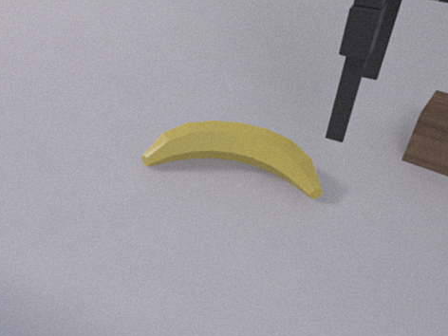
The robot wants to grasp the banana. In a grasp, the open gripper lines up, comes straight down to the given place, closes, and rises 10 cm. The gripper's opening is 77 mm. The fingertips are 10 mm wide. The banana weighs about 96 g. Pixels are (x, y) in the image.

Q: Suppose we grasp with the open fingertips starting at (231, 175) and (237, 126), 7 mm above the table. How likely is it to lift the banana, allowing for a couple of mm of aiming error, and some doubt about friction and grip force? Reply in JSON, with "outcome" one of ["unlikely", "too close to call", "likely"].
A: {"outcome": "likely"}
